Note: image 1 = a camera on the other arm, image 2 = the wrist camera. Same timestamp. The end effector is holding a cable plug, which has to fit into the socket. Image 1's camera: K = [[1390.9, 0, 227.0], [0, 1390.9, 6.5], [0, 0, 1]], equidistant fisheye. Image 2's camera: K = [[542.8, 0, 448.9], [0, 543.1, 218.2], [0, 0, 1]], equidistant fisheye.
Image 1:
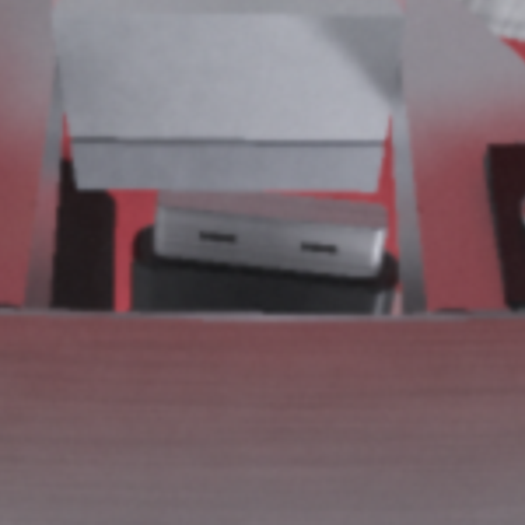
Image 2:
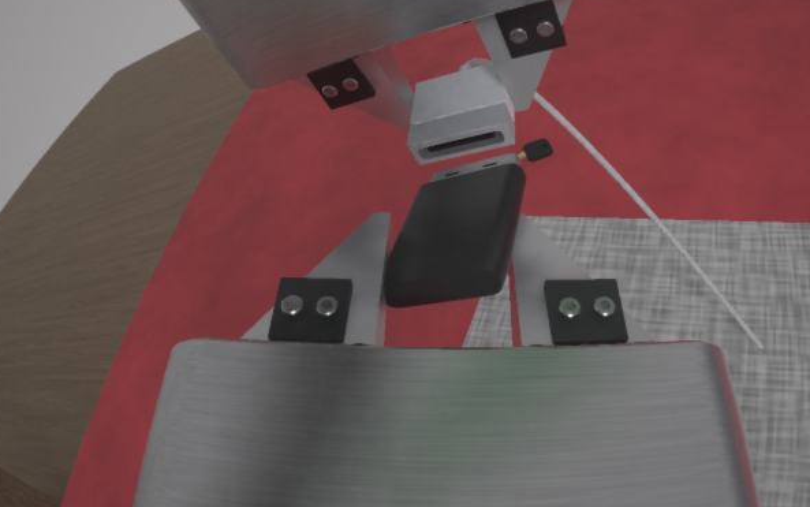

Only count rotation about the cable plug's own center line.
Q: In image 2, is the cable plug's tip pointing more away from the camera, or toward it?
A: away
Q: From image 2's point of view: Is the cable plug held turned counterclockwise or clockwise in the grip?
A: counterclockwise
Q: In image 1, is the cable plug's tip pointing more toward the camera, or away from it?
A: toward
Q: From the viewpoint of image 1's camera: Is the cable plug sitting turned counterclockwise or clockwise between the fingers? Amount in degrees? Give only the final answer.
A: 24.9 degrees clockwise
